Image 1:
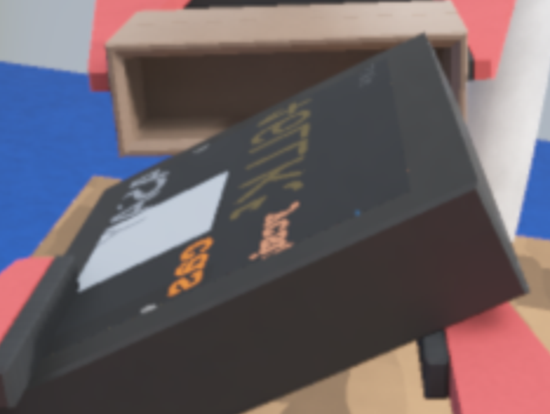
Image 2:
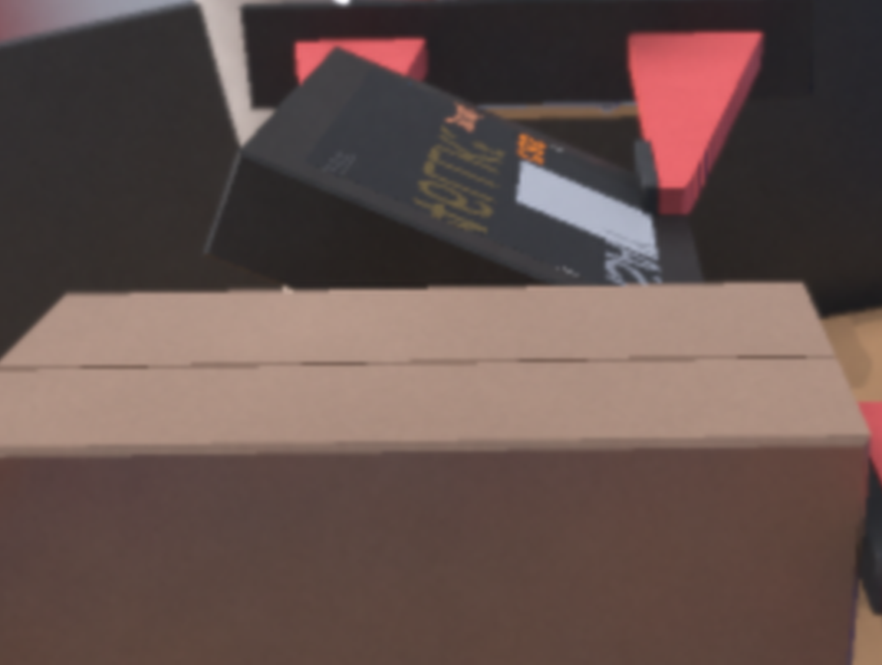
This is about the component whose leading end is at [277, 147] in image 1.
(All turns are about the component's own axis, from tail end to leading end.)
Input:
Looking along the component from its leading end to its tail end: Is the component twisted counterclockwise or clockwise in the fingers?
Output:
Clockwise
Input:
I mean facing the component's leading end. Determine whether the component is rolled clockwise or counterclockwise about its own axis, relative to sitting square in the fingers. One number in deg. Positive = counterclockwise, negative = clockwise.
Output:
-25
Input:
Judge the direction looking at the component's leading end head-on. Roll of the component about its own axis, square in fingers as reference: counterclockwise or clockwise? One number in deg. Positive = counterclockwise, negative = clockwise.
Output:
-25
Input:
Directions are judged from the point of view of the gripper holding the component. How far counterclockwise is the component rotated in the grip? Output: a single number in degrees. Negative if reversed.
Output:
25
